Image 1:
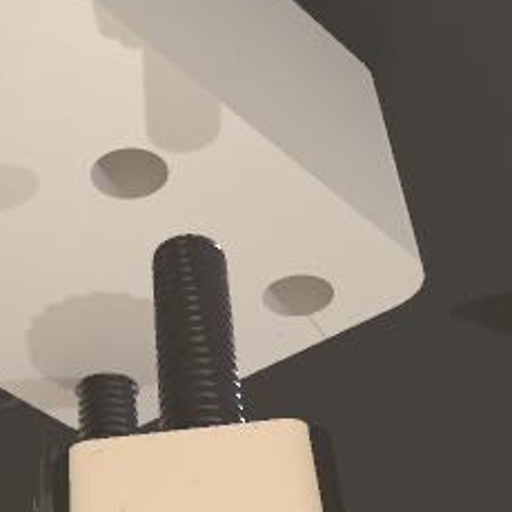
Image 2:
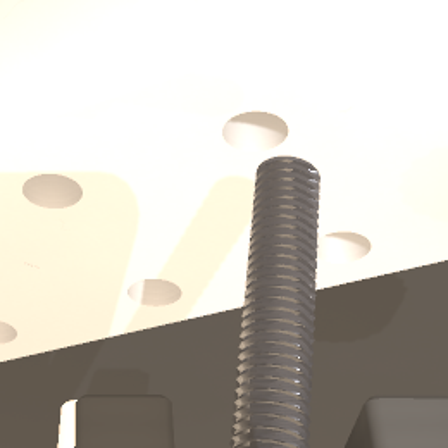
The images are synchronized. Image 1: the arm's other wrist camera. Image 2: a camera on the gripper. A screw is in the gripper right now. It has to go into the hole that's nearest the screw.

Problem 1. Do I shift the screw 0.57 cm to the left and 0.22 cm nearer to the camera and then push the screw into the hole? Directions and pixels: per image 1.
No. Tilt the screw's rear end 8 degrees further from the camera, pivoting on its tip. Then make that move, and guide it straight in.
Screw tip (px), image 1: (188, 258)
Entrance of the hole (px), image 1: (129, 174)
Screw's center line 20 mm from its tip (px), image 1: (200, 415)
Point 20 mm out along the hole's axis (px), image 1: (139, 328)
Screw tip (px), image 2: (288, 173)
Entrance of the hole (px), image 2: (255, 131)
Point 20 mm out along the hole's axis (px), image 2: (264, 266)
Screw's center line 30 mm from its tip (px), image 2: (271, 413)
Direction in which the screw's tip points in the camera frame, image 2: [0.18, -0.70, 0.70]
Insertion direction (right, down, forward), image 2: [0.05, -0.70, 0.71]
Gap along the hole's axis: 1.03 cm
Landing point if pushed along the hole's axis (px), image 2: (281, 107)
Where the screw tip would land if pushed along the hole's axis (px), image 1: (181, 183)

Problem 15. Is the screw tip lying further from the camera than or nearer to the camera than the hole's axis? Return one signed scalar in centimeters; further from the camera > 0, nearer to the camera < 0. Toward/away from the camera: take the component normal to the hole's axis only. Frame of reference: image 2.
-0.48

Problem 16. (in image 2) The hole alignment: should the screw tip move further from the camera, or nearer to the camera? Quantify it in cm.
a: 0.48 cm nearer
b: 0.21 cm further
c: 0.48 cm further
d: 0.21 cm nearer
c
